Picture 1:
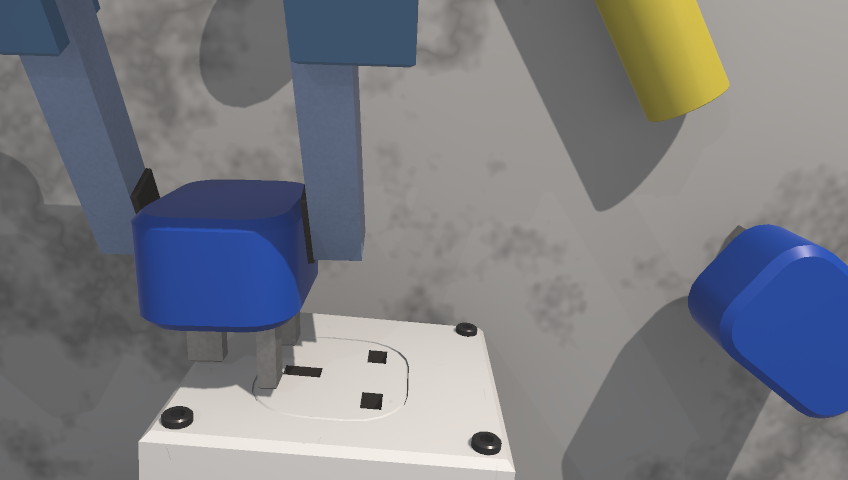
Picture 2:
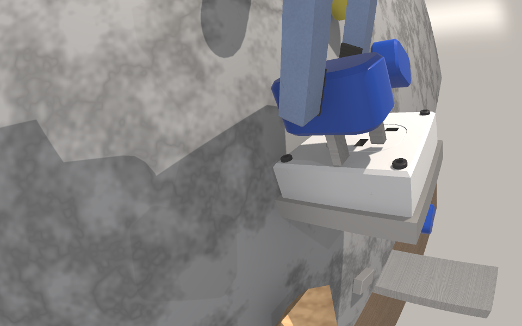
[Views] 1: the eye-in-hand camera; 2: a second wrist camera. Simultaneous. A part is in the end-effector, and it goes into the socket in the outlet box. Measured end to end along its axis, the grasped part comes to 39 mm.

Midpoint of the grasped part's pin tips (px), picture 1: (240, 359)
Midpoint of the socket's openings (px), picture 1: (334, 373)
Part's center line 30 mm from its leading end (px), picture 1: (234, 236)
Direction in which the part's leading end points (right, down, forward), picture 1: [-0.03, 0.96, 0.27]
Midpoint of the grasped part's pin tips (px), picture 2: (349, 152)
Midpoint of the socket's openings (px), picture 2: (366, 136)
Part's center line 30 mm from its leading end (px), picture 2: (331, 87)
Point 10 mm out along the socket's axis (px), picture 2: (363, 117)
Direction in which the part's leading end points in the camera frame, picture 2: [0.35, 0.85, 0.39]
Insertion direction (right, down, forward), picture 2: [0.30, 0.88, 0.35]
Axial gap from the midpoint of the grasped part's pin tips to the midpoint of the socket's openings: 1.8 mm
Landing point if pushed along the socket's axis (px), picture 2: (349, 156)
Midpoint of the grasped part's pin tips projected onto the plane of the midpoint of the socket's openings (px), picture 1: (240, 366)
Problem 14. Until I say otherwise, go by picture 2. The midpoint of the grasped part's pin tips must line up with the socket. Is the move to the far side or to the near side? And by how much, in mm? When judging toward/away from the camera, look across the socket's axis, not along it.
Far side, 19.9 mm
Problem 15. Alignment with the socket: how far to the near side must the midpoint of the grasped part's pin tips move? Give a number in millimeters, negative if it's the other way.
-19.9
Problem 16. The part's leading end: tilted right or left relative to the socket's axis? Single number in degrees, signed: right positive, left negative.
1.9
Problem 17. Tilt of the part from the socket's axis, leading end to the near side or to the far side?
Far side
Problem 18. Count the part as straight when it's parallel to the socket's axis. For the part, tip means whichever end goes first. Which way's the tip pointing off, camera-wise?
Away from the camera.
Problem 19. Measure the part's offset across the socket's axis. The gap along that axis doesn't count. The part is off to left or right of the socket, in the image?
Left
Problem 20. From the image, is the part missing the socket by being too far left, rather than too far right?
Yes
